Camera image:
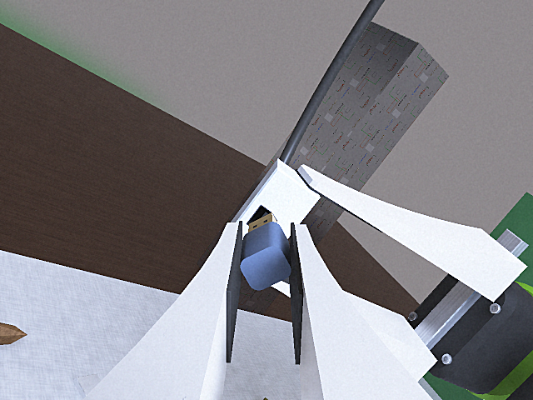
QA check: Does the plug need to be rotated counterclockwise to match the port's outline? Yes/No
Yes
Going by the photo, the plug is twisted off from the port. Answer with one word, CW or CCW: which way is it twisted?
CW
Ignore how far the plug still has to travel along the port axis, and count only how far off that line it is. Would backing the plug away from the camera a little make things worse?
No
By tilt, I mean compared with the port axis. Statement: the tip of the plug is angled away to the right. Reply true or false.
false
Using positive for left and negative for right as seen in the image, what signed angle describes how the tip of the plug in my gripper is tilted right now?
2°
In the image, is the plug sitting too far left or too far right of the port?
Right
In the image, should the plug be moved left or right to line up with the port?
Left
